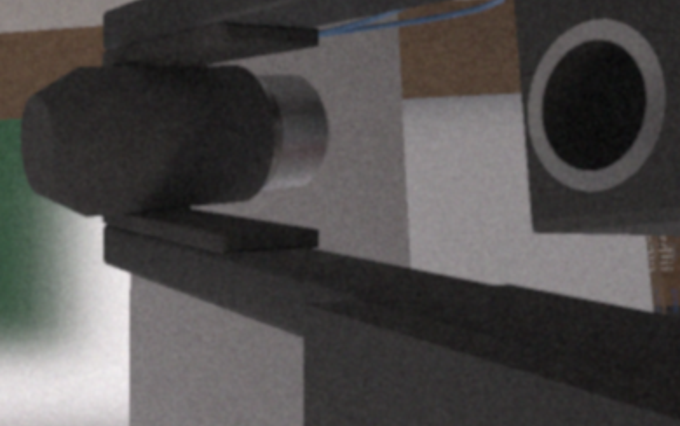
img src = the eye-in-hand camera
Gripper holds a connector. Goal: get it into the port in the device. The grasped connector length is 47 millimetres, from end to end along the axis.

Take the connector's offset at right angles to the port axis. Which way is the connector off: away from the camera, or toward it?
away
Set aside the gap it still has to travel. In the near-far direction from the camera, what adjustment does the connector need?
Move it nearer the camera.
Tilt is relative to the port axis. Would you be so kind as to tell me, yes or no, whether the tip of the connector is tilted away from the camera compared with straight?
Yes
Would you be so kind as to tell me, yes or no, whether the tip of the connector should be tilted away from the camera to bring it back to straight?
No
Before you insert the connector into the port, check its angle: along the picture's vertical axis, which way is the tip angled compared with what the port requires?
Up
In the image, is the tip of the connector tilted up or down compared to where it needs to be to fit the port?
up
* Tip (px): (306, 129)
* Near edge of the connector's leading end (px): (330, 131)
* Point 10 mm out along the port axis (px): (534, 100)
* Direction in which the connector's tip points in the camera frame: [0.89, -0.05, 0.46]
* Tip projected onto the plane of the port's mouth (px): (449, 138)
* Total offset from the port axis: 32 mm
